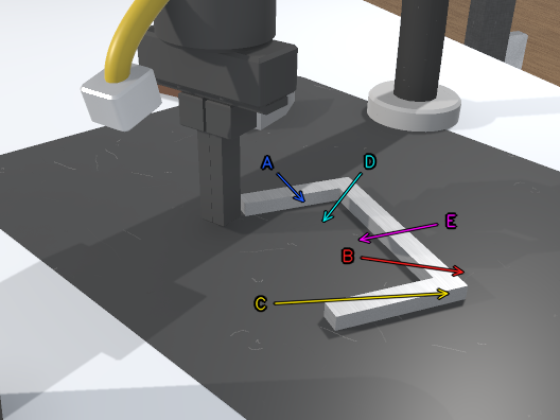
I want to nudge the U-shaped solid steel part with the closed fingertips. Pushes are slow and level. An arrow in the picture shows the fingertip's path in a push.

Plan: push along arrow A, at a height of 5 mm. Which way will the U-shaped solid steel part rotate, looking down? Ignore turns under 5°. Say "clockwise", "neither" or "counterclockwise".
neither
